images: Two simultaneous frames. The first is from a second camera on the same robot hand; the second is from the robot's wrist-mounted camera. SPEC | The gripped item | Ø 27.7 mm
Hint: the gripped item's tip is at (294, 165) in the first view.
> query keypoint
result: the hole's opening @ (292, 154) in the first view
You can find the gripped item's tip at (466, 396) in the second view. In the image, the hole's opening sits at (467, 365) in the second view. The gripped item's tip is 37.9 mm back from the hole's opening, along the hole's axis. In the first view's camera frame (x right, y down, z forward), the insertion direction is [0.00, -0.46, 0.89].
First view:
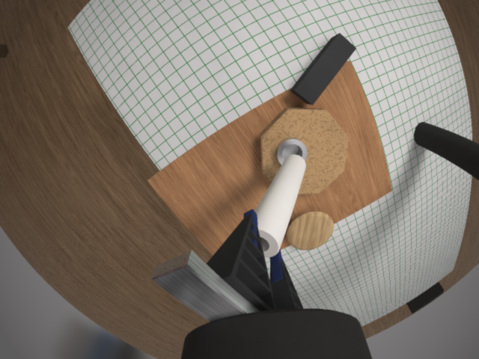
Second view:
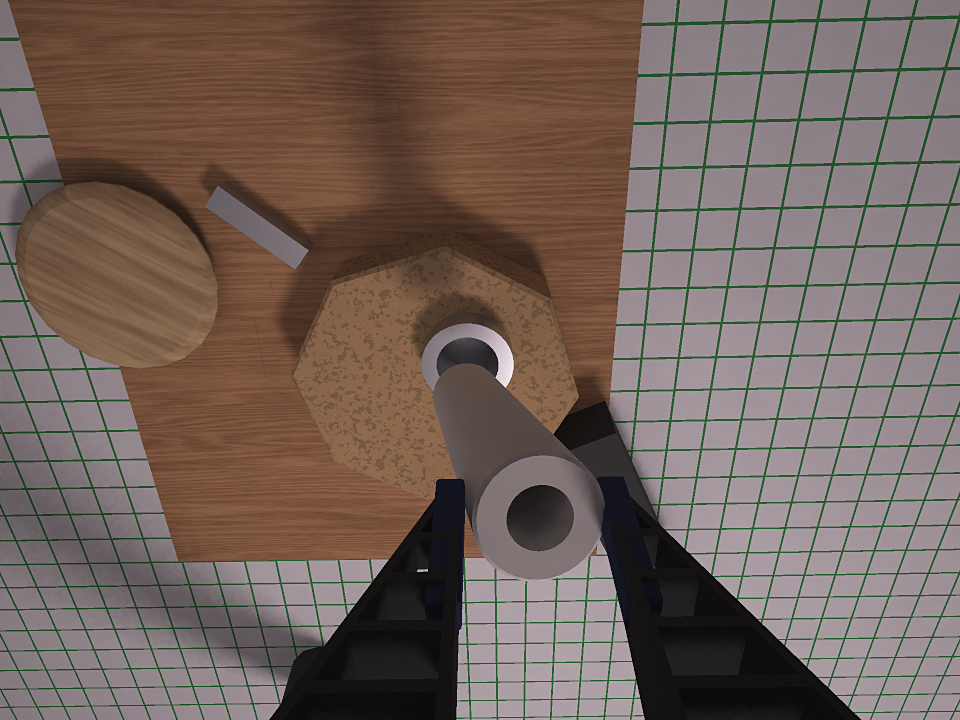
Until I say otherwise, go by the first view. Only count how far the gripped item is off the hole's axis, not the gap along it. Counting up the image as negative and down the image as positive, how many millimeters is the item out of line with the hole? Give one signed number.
+3 mm
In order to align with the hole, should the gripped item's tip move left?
No
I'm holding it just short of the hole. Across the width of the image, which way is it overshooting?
To the left.
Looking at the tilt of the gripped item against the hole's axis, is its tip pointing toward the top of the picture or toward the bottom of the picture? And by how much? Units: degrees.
Up, 4 degrees
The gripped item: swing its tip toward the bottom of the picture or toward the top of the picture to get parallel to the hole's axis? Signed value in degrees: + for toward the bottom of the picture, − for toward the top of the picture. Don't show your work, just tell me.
+4
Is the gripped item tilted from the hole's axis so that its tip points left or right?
Right
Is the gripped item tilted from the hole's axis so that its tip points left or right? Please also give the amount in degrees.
Right, 21 degrees
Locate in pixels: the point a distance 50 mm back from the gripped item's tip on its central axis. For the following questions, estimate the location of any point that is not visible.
(286, 183)
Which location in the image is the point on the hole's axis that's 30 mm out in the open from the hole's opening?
(297, 161)
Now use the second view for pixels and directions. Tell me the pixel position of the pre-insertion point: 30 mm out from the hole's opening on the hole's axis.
(466, 398)
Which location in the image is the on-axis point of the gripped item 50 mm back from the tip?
(482, 423)
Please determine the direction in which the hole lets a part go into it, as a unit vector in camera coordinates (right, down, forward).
[0.00, -0.46, 0.89]
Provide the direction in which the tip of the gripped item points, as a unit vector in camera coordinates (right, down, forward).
[-0.13, -0.12, 0.98]
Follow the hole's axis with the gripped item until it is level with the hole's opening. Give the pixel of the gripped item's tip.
(468, 355)
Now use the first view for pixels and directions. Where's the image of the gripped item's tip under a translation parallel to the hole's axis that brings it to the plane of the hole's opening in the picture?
(288, 155)
